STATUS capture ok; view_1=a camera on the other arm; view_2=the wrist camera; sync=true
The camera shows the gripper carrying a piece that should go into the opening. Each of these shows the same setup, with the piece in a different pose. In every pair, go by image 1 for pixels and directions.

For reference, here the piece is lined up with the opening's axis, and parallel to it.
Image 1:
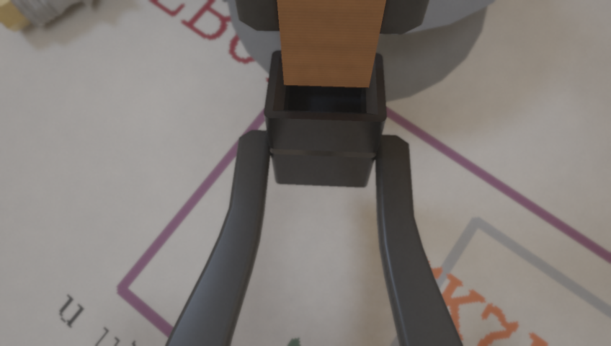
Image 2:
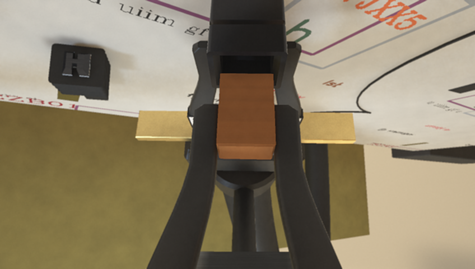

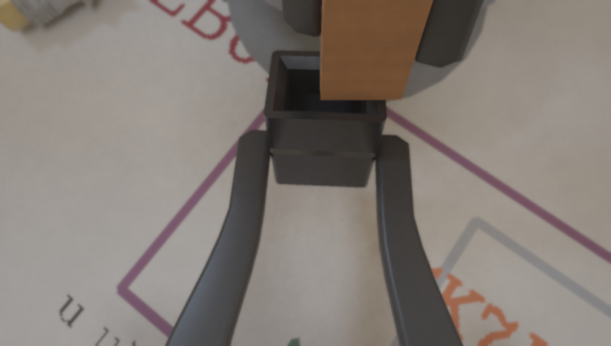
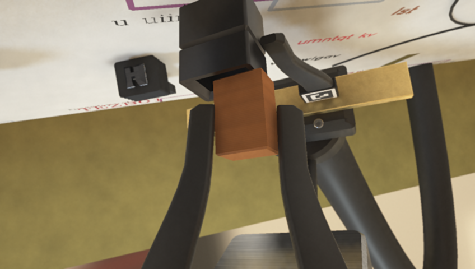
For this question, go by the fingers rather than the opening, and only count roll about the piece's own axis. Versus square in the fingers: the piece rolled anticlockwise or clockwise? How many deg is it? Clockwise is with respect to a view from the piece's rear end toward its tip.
Anticlockwise, 25°
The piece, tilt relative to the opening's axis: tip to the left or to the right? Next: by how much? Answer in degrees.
0°
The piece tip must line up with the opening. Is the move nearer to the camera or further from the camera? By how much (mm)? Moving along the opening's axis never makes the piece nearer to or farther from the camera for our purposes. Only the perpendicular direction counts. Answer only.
Nearer, 1.0 mm
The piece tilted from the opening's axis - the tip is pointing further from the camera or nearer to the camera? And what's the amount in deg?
0°
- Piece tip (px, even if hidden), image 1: (358, 81)
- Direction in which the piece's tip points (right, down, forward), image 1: [0.02, 0.49, 0.87]
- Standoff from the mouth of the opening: 0.2 mm

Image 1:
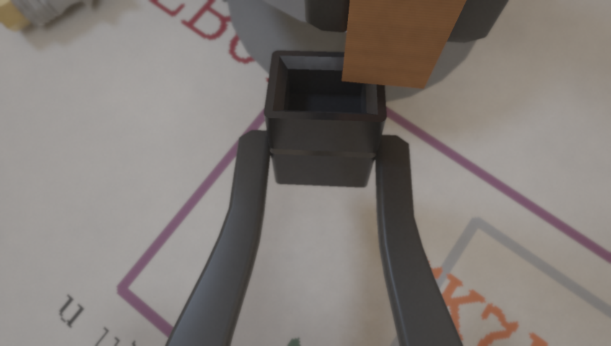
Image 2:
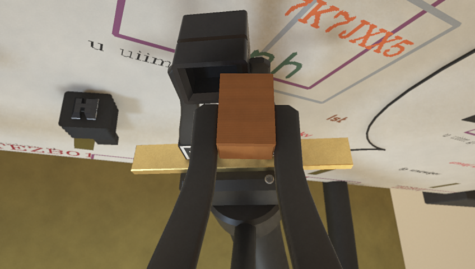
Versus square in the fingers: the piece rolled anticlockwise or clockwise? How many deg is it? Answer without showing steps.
0°
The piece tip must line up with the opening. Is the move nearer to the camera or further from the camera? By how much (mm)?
Nearer, 3.8 mm
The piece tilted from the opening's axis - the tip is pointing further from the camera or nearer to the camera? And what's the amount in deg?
Further, 10°
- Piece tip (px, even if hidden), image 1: (384, 63)
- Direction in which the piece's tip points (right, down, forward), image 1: [0.04, 0.33, 0.94]
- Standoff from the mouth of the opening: 3.0 mm

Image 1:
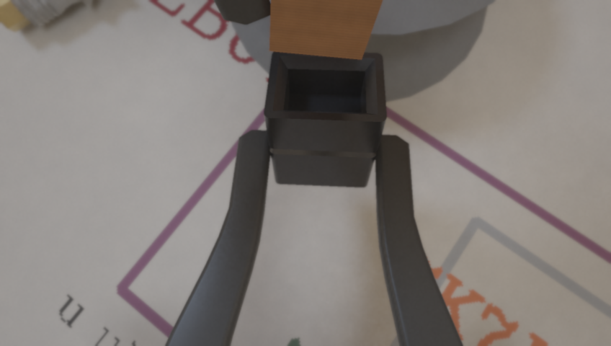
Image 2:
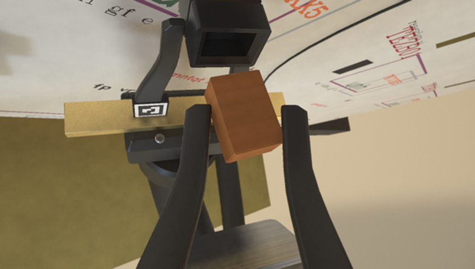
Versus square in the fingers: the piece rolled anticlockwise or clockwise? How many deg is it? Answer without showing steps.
Clockwise, 17°
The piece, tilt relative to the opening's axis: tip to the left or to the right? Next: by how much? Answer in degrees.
Left, 7°
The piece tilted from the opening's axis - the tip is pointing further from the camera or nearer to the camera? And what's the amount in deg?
Further, 5°
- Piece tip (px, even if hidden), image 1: (315, 34)
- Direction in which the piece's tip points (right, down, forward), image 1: [-0.10, 0.40, 0.91]
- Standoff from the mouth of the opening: 11.3 mm
